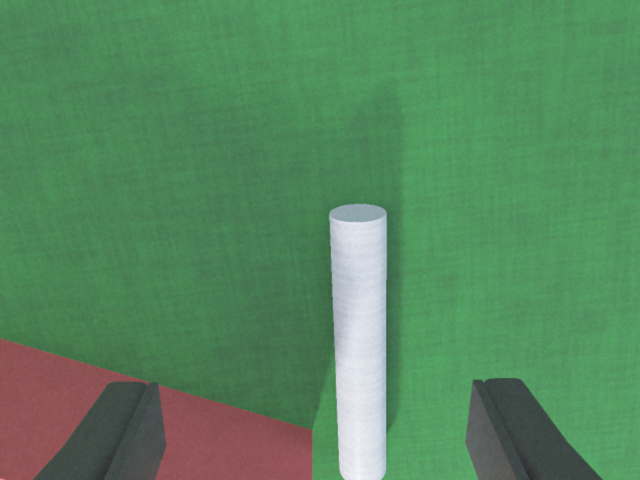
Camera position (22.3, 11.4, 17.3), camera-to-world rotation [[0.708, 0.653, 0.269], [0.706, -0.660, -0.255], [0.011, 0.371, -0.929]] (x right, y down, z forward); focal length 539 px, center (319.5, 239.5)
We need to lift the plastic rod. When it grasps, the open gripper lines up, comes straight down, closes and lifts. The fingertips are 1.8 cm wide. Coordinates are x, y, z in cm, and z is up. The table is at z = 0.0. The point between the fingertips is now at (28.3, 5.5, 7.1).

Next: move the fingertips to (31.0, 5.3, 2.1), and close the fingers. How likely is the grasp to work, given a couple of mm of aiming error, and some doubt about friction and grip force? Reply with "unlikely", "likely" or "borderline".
unlikely
